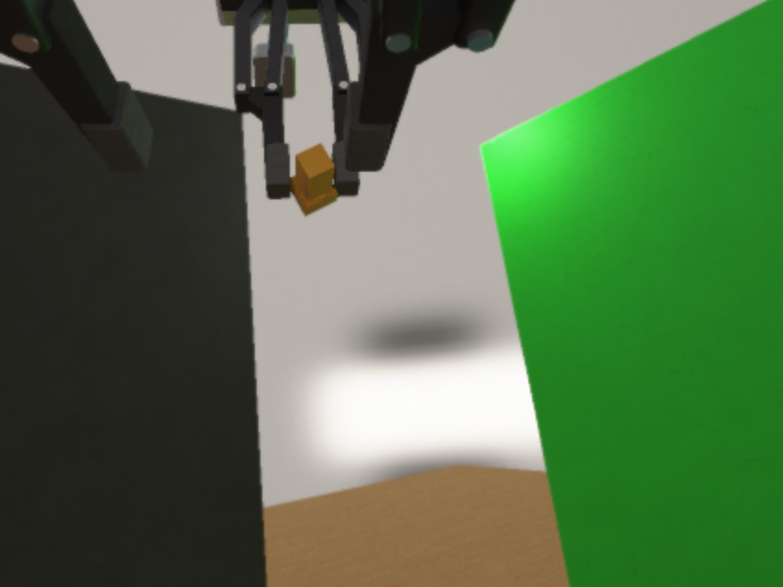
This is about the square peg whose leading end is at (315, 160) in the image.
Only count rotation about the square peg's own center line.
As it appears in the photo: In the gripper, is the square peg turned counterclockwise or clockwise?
Counterclockwise
